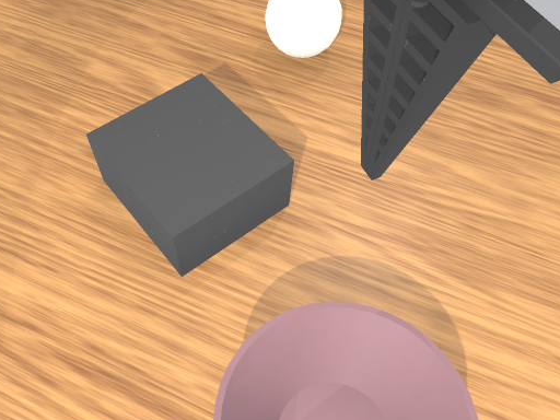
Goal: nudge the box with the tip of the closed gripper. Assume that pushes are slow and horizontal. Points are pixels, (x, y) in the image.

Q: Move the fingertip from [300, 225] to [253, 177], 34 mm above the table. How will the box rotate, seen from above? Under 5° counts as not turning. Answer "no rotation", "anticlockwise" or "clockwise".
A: anticlockwise
